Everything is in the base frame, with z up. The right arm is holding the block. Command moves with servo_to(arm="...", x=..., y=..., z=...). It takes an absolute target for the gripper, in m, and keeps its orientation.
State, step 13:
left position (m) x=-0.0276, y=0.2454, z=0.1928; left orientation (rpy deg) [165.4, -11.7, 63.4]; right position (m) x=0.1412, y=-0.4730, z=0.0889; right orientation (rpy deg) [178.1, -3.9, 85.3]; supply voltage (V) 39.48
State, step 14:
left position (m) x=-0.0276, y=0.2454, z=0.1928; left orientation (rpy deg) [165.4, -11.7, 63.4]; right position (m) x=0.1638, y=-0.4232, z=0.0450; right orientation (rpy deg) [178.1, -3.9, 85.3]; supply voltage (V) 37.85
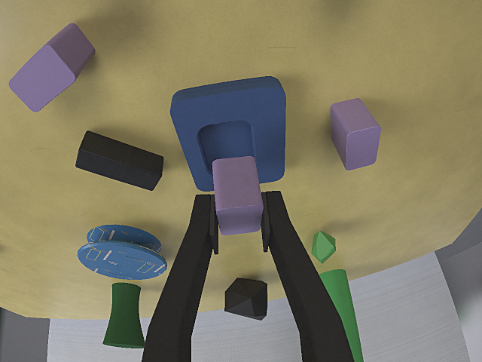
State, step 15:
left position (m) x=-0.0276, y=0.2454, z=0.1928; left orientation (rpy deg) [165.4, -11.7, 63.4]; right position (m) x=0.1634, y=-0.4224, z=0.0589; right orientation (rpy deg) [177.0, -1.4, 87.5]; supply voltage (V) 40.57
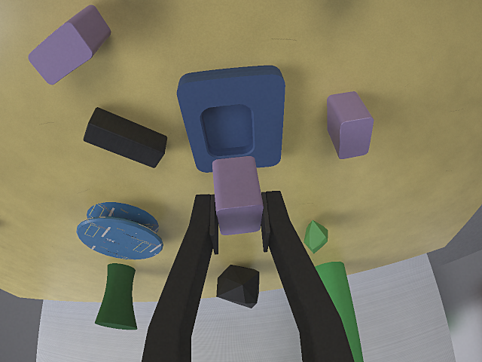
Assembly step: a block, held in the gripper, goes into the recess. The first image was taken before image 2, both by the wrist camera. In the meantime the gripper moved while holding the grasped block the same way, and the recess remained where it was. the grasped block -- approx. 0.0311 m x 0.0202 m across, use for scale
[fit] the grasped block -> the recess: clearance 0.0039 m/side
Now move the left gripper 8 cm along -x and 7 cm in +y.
servo_to(arm="left", x=-0.1076, y=0.3154, z=0.1928)
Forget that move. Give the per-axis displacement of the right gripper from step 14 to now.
x=-0.0004, y=0.0008, z=0.0139
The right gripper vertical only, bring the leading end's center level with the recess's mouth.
servo_to(arm="right", x=0.1634, y=-0.4224, z=0.0269)
